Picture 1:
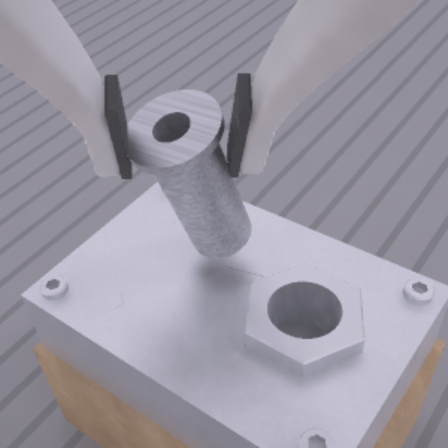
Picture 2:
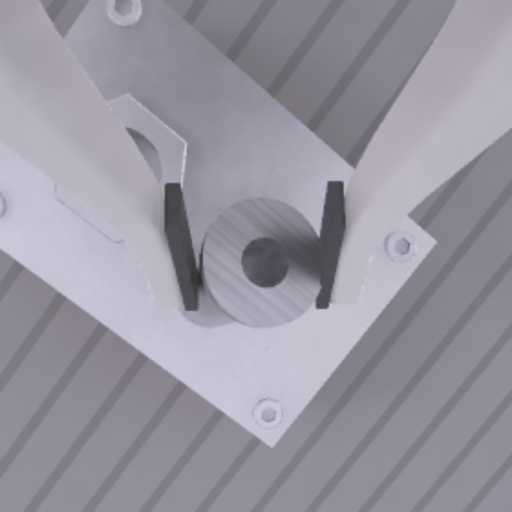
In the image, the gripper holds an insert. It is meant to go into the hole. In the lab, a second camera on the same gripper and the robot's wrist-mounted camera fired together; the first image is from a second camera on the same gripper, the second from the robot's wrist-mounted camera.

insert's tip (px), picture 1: (221, 232)
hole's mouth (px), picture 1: (304, 309)
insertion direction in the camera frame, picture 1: [0.08, 0.69, 0.72]
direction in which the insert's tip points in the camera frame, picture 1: [0.30, 0.51, 0.81]
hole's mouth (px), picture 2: (120, 169)
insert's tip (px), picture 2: (208, 291)
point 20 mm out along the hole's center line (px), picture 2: (107, 158)
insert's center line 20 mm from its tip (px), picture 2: (238, 276)
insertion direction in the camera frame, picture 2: [-0.10, -0.25, 0.96]
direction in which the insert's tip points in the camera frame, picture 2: [-0.33, -0.05, 0.94]
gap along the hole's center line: 2.2 mm
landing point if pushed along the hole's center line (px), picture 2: (208, 290)
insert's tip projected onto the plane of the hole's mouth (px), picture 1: (222, 239)
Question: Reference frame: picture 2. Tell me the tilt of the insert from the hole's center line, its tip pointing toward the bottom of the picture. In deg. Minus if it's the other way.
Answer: 11
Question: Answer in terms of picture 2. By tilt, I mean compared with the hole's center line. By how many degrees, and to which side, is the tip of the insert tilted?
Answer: 13° to the left
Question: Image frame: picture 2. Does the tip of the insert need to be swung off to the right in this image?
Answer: Yes.
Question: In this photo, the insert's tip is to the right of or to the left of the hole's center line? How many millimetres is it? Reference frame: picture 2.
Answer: right, 15.5 mm
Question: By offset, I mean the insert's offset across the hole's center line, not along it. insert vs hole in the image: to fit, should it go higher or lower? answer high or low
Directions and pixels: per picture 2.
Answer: high
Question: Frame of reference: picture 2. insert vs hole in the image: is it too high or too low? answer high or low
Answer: low
